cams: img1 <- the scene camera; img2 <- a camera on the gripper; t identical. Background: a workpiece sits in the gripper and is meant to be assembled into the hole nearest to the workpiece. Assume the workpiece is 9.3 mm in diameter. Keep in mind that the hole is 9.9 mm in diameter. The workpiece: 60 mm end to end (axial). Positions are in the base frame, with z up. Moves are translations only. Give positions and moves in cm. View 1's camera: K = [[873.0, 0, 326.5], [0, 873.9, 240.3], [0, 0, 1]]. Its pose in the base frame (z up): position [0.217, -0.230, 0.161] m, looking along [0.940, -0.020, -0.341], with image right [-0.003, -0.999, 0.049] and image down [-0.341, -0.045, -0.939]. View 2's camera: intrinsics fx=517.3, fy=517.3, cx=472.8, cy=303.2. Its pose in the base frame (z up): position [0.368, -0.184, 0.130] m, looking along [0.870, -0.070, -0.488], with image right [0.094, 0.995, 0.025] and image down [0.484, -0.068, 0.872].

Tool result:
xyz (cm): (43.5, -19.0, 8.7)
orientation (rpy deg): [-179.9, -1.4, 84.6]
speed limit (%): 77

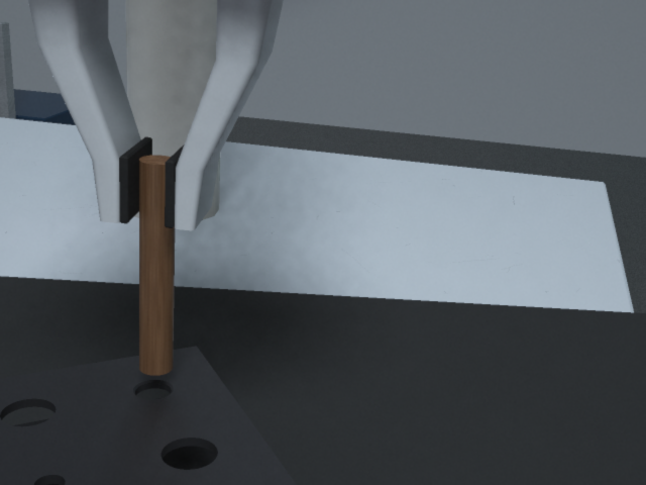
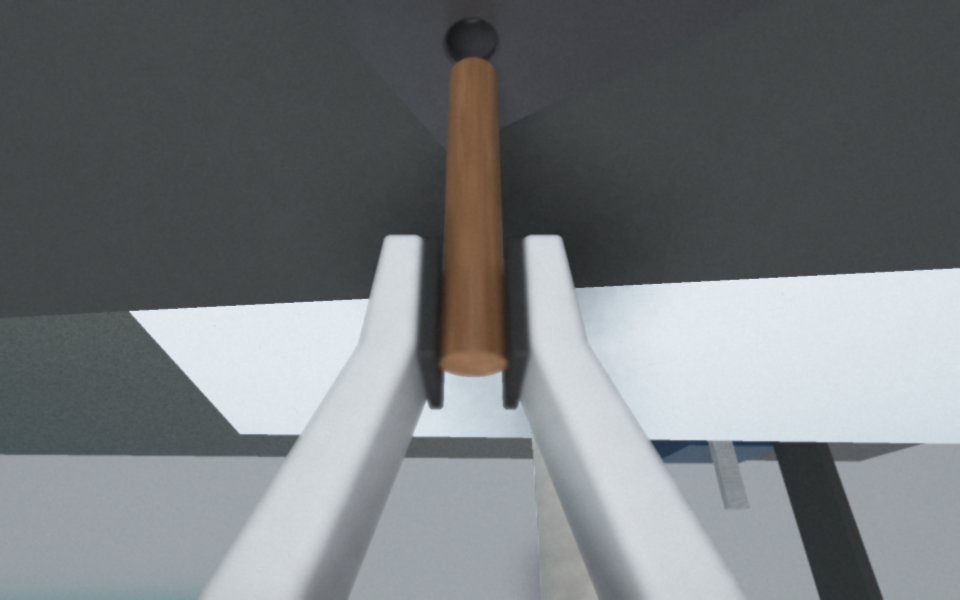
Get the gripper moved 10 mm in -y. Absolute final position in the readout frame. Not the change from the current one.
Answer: (43.5, -20.0, 8.7)

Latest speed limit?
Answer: 77%
